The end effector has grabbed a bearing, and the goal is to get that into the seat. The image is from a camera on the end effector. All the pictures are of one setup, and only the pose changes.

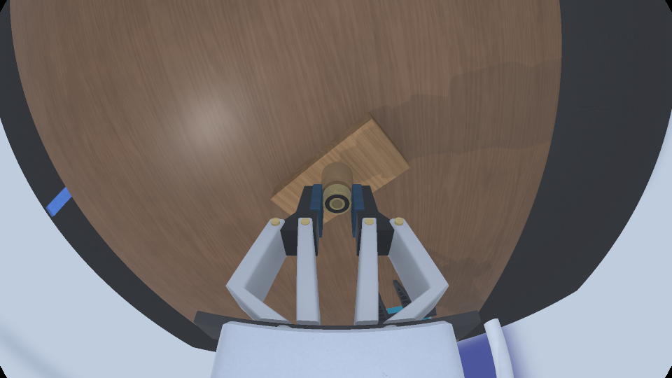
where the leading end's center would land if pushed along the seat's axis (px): [337, 193]
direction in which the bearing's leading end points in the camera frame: [0.00, -0.59, 0.81]

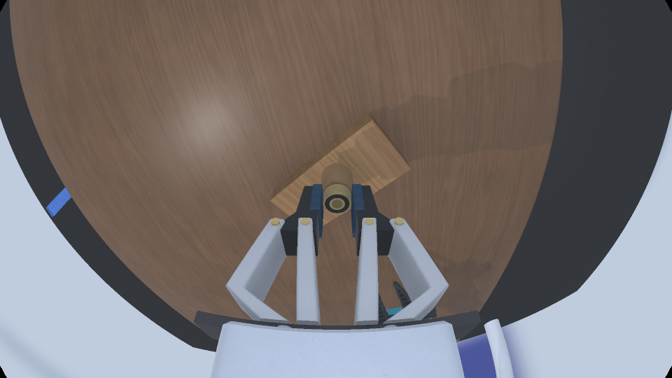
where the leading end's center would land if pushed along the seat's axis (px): [337, 194]
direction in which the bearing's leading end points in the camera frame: [0.00, -0.59, 0.81]

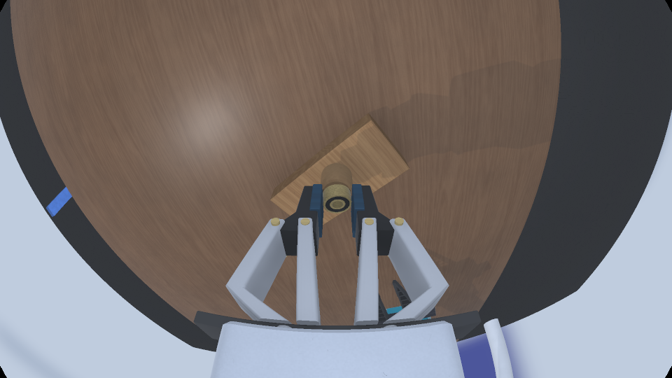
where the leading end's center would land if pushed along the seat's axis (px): [336, 191]
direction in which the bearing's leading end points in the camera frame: [-0.07, -0.72, 0.69]

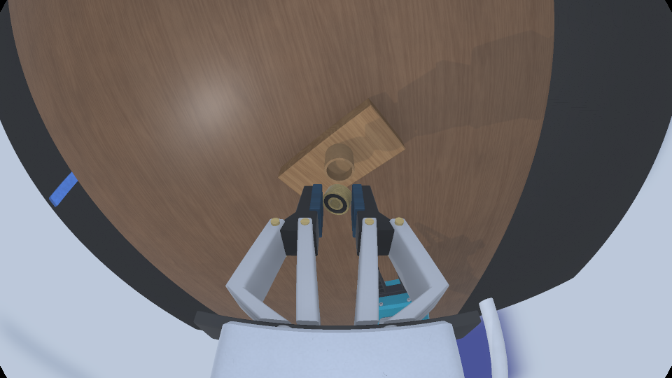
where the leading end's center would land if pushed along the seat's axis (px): [339, 171]
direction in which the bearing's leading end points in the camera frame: [0.32, -0.55, 0.77]

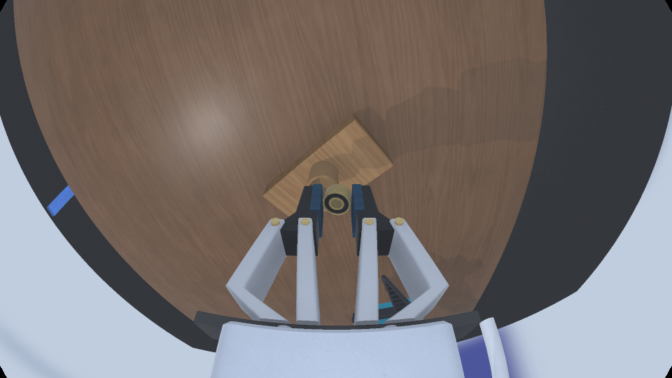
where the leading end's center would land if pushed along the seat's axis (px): [338, 184]
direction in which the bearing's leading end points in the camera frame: [0.18, -0.52, 0.83]

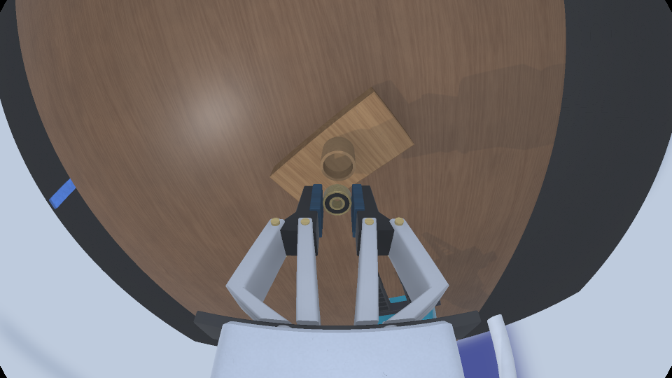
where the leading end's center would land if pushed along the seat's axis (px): [337, 189]
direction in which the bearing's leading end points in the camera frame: [0.02, -0.49, 0.87]
